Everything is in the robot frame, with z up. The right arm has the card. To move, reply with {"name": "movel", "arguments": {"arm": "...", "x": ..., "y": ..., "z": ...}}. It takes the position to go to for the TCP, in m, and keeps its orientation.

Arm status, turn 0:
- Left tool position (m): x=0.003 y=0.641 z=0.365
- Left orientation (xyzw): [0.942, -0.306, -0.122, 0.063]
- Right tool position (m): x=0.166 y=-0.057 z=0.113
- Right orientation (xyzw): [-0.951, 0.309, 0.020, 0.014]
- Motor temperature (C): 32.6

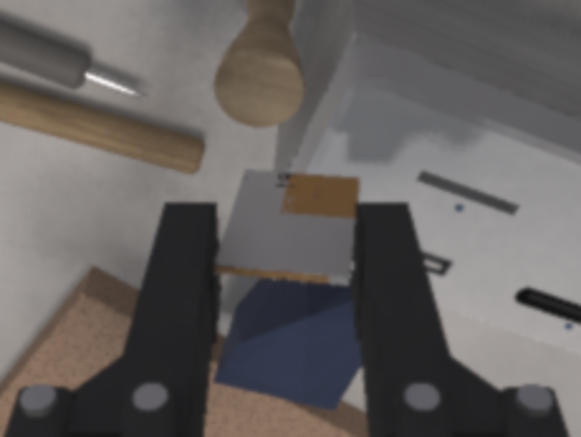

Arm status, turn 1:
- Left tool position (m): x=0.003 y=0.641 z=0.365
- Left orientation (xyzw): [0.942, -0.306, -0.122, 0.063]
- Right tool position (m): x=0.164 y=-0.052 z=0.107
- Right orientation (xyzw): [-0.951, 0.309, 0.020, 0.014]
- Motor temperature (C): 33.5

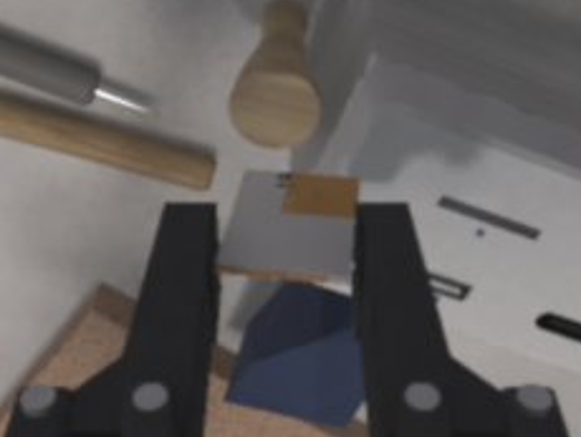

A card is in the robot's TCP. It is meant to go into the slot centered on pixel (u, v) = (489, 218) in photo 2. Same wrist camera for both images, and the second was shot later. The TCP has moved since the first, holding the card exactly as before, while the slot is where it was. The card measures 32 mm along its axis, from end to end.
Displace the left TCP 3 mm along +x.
{"name": "movel", "arguments": {"arm": "left", "x": 0.006, "y": 0.641, "z": 0.365}}
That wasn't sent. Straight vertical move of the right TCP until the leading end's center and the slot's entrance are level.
{"name": "movel", "arguments": {"arm": "right", "x": 0.164, "y": -0.052, "z": 0.098}}
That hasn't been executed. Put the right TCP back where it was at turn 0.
{"name": "movel", "arguments": {"arm": "right", "x": 0.166, "y": -0.057, "z": 0.113}}
